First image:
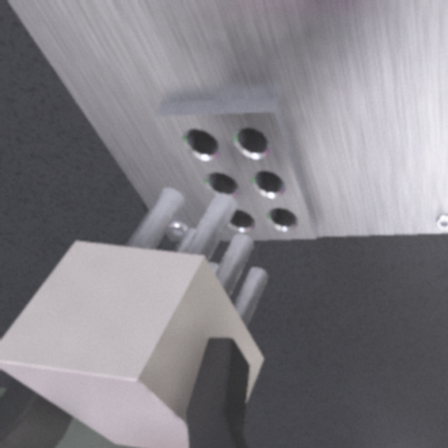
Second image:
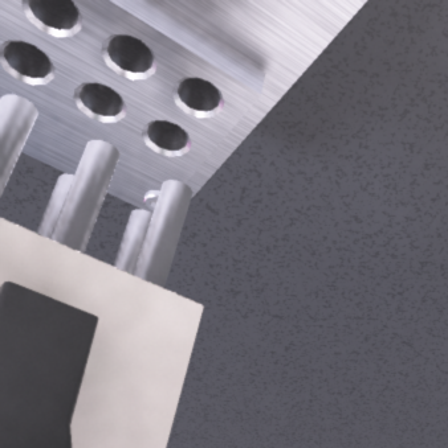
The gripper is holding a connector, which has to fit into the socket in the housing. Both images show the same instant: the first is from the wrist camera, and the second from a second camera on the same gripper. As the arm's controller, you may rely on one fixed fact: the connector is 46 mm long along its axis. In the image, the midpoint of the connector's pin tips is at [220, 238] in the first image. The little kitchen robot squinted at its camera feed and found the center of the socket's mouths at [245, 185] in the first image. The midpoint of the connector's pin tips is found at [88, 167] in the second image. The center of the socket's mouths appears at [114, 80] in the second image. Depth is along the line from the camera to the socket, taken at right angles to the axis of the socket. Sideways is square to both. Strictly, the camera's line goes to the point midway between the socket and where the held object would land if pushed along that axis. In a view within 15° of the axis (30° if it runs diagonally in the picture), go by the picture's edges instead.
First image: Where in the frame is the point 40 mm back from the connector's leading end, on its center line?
[139, 388]
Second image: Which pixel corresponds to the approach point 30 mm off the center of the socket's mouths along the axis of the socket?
[63, 215]
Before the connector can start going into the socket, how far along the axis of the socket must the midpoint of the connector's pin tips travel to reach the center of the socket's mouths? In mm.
17.3 mm
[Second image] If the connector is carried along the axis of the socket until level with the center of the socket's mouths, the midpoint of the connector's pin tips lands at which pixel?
[115, 95]
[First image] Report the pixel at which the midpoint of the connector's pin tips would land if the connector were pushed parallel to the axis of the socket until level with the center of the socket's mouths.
[236, 189]
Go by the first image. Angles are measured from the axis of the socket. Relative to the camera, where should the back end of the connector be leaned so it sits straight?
Toward the camera
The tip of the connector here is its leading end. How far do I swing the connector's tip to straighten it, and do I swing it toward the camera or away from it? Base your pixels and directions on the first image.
5°, away from the camera
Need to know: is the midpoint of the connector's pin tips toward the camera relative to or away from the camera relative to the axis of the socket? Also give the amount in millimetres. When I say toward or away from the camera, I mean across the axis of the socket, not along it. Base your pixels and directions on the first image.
Away, 2.5 mm
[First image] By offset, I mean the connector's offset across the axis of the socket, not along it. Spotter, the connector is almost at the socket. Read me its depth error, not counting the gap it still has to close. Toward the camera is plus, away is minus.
-2.5 mm
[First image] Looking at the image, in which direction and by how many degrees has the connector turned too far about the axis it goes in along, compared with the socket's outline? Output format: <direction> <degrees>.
clockwise 2
